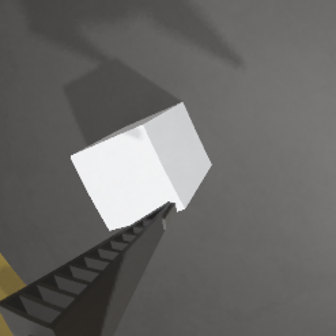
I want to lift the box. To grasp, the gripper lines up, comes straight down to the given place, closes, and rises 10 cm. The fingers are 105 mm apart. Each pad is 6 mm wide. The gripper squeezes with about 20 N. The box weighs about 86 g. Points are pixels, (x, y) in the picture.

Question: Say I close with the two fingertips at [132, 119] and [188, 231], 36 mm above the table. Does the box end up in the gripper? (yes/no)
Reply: yes
